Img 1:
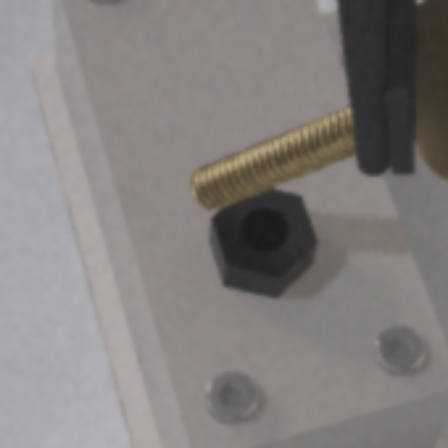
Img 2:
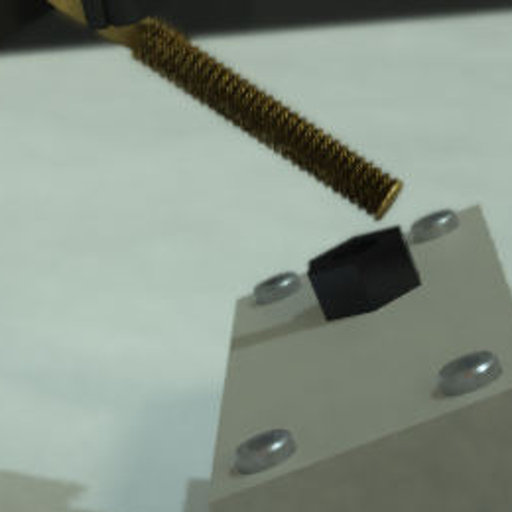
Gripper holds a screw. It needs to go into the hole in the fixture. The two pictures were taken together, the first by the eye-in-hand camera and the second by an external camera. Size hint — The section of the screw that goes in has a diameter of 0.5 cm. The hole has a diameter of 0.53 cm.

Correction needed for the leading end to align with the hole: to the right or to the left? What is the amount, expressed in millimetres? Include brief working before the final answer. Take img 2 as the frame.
Leading end at [391, 202], hole at [354, 249]
Gap along the axis ≈ 4.2 mm
Pushed straight in, it lands at [405, 240]
Its miss has a component of 51.6 px to the right
Scale that way ≈ 9.81 px/mm
Offset = 51.6 / 9.81 = 5.3 mm
=> left, 5.3 mm
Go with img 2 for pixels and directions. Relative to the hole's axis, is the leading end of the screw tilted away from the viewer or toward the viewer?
toward
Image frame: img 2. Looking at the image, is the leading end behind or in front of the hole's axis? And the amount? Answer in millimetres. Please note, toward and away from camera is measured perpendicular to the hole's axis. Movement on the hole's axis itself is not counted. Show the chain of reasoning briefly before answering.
Img 2: leading end at [391, 202], hole at [354, 249]
Img 1: leading end at [206, 189], hole at [264, 229]
Let g be the gap along the axis, d the offset away from img 2's camera, and s the offset to the right in img 2
s ≈ 5.3 mm
In img 2 it looks 3.0 mm out along the axis: 0.97 g + 0.23 d = 3.0
In img 1 it looks 3.3 mm out along the axis: 0.45 g - 0.78 d - 0.43 s = 3.3
Solving: g = 4.2 mm, d = -4.7 mm
=> in front, 4.7 mm
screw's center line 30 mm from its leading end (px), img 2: [149, 41]
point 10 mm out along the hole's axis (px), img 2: [318, 161]
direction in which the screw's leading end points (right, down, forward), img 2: [0.82, 0.57, -0.12]
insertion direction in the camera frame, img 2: [0.39, 0.87, 0.30]
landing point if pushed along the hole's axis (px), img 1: [204, 207]
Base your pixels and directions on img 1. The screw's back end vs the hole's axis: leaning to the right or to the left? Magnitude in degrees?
right, 39 deg
